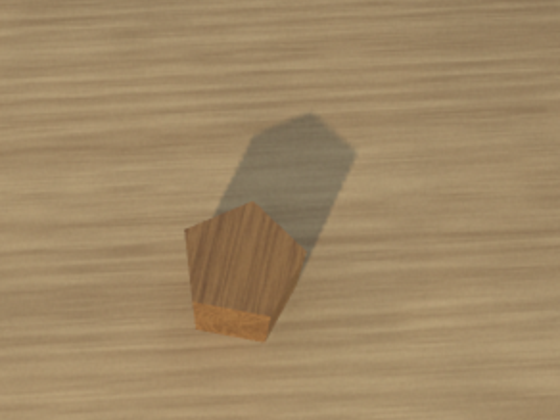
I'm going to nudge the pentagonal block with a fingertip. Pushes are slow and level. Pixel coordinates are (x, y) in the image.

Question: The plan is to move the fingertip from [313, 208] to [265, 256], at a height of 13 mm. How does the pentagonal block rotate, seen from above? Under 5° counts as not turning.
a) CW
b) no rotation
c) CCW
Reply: b
